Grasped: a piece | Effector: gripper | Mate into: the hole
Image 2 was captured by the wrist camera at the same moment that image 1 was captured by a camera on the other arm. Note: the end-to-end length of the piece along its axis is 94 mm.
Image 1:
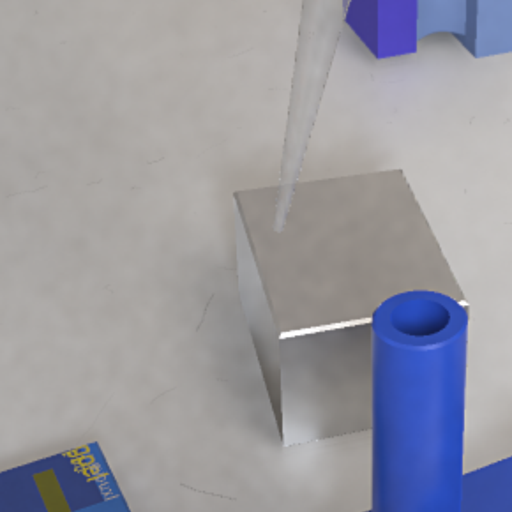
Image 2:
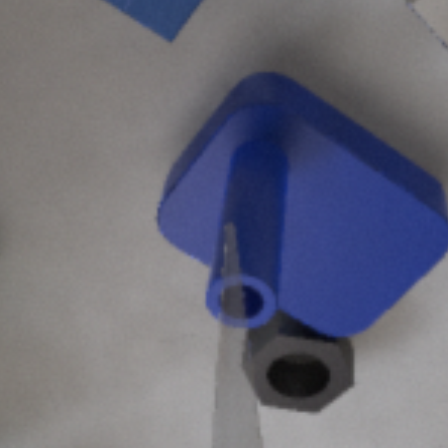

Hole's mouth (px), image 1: (420, 317)
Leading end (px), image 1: (277, 229)
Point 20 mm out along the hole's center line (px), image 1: (422, 188)
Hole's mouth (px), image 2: (241, 302)
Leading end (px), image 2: (230, 226)
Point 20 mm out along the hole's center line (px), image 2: (231, 384)
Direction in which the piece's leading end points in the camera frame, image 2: [-0.08, -0.71, 0.70]
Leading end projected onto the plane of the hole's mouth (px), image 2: (235, 199)
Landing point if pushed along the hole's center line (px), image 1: (279, 275)

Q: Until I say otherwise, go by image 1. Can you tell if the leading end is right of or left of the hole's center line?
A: Left

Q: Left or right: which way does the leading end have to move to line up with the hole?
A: Right

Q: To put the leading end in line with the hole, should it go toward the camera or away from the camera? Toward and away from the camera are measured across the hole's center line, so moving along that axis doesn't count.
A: Toward

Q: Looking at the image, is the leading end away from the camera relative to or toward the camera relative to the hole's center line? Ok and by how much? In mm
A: Away, 10.2 mm

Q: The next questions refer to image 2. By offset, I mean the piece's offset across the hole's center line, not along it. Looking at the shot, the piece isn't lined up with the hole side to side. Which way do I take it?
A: Right

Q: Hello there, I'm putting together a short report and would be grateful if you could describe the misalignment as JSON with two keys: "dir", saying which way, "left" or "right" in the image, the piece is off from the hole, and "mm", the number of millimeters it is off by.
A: {"dir": "left", "mm": 3.4}

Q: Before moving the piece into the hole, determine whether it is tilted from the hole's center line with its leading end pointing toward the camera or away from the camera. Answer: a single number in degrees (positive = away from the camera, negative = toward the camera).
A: -9

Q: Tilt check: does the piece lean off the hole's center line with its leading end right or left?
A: Left

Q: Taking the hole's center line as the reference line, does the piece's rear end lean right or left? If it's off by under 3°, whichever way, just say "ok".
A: Right
